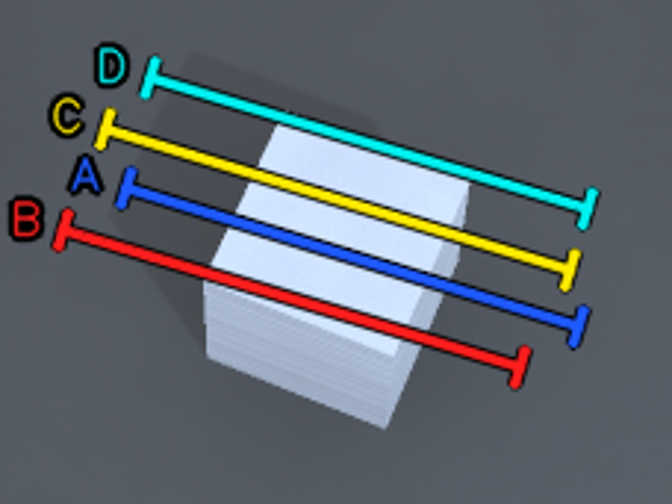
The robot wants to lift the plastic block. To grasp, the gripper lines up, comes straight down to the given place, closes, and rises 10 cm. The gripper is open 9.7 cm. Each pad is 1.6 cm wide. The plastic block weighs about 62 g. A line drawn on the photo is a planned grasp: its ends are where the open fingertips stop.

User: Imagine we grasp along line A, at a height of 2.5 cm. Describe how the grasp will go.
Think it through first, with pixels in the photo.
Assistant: Open fingertips: (126, 188) and (578, 326)
Way in: clear.
The fingers overlap it by 1.7 cm from their tips.
Width at the pads: 4.1 cm
Once gripped, the pads press on it head-on.
Weight: about 62 g
Center of mass: (335, 271), 0.2 cm horizontally from the middle of where it's gripped
The pads can hold that.
Answer: It's held firmly, and lifts cleanly.
